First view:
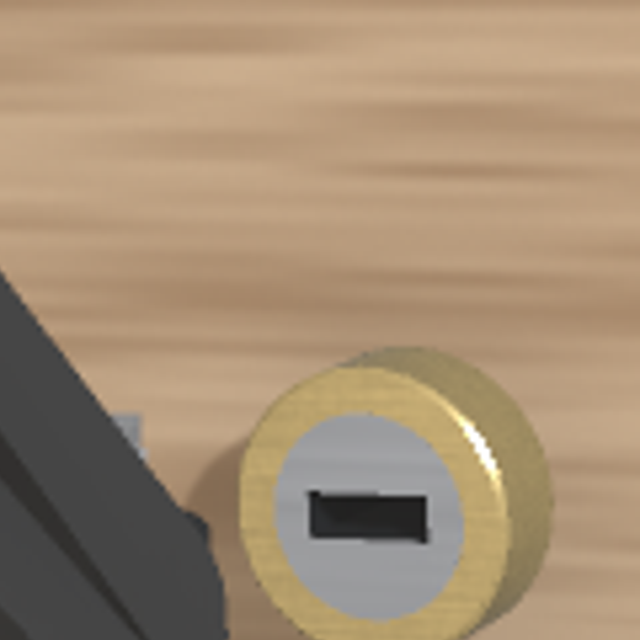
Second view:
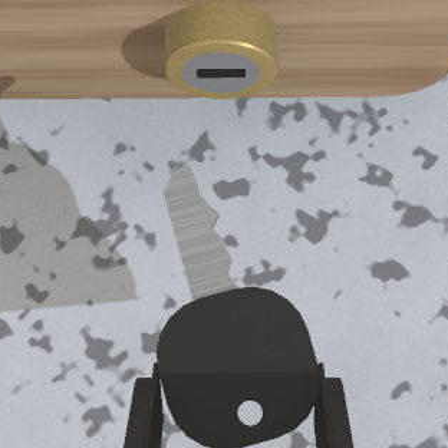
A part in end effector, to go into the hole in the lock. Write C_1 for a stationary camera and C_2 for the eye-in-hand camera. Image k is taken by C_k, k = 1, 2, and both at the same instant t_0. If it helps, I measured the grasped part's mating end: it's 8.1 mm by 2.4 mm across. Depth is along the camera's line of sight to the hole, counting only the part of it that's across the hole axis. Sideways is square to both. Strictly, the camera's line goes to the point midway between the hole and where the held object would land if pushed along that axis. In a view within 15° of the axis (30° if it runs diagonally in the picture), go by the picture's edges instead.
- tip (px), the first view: (122, 431)
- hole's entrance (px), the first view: (368, 517)
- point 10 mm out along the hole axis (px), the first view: (300, 549)
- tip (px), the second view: (183, 170)
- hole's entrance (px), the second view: (221, 73)
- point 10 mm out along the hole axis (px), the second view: (220, 125)
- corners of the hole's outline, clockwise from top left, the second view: (196, 69), (245, 68), (245, 77), (197, 78)
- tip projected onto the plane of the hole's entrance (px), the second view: (184, 42)
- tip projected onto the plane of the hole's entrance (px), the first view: (283, 364)

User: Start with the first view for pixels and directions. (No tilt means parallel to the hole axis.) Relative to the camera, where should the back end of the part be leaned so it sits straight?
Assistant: Away from the camera

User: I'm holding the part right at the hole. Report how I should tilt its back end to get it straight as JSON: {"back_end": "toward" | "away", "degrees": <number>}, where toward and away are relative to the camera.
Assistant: {"back_end": "away", "degrees": 13}

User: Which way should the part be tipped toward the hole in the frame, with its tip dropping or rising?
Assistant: dropping

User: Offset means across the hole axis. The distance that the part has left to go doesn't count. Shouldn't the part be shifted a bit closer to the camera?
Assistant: Yes

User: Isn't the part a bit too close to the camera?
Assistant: No

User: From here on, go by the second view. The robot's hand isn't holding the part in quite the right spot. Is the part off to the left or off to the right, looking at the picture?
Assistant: It's off to the left.

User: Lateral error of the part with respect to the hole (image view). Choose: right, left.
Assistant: Left

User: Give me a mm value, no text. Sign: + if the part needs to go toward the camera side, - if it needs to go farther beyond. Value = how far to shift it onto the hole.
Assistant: -10

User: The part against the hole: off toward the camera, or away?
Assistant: toward the camera
